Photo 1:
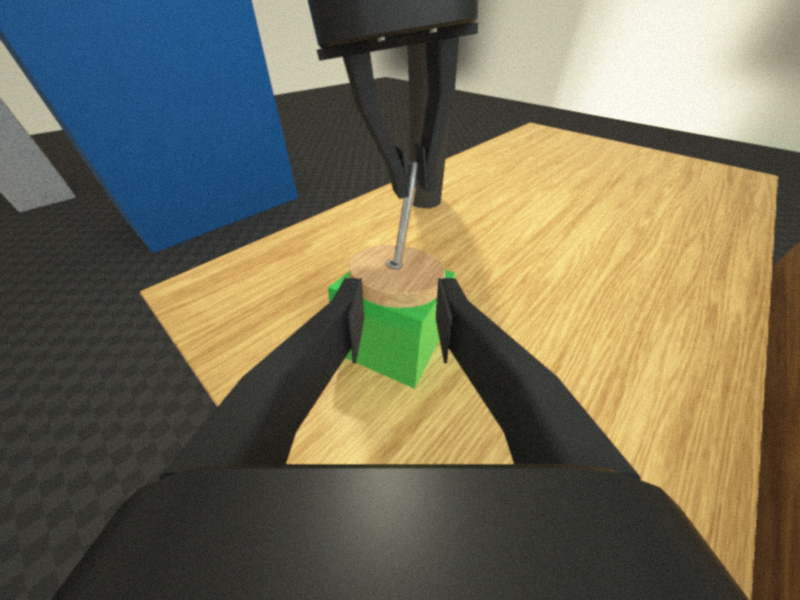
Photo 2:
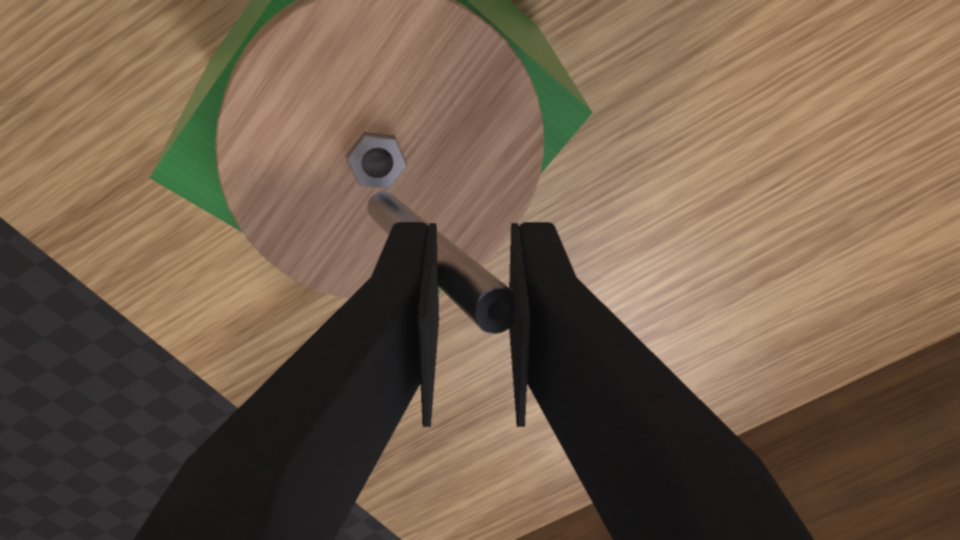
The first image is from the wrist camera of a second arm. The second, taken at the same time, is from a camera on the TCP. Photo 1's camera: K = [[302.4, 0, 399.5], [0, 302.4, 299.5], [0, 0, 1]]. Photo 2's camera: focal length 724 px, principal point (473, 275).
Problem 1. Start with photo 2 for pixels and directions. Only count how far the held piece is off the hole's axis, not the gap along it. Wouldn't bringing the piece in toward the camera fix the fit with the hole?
Yes
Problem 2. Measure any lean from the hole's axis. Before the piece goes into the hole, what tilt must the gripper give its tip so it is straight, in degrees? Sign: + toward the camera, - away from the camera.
+8°
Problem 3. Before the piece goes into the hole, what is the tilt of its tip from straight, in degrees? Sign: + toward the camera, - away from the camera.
-8°
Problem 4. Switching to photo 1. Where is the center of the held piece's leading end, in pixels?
(397, 262)
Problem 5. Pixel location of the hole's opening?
(394, 263)
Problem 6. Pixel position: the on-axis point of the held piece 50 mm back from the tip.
(406, 210)
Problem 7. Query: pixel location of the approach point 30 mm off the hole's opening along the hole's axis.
(396, 236)
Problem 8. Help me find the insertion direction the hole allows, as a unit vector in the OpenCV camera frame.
[-0.08, 0.81, 0.58]
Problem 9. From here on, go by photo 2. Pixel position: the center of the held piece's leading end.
(382, 206)
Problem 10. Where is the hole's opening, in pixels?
(377, 163)
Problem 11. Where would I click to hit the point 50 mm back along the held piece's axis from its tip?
(432, 251)
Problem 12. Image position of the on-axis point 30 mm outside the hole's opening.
(390, 200)
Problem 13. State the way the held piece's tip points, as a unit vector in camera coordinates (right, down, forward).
[-0.35, -0.30, 0.89]
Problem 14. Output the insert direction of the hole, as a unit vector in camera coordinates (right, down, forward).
[-0.22, -0.46, 0.86]
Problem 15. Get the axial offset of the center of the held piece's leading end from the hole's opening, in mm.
7.2 mm
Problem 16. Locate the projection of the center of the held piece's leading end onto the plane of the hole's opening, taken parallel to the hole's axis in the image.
(379, 197)
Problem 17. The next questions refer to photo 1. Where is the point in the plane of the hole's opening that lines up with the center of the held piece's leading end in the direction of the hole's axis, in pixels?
(397, 268)
